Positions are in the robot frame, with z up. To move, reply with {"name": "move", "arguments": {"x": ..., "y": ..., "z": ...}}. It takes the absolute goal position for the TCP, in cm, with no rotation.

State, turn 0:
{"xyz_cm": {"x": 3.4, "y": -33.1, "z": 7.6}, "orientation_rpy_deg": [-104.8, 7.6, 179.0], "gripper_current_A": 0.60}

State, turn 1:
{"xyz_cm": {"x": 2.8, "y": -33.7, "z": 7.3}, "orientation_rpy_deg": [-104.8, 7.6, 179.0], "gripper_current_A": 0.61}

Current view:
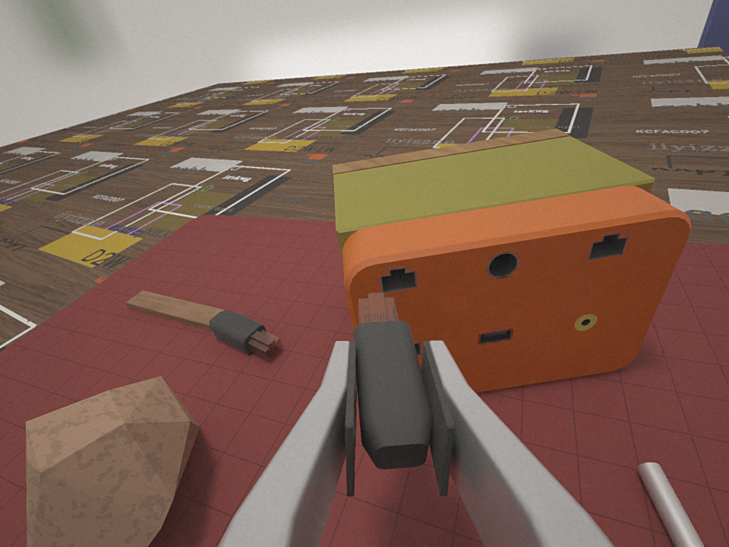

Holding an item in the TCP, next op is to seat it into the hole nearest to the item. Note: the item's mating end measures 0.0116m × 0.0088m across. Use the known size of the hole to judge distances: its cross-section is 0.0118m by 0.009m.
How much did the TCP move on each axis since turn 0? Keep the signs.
{"x": -0.6, "y": -0.6, "z": -0.3}
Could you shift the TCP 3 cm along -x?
{"name": "move", "arguments": {"x": -0.2, "y": -33.7, "z": 7.3}}
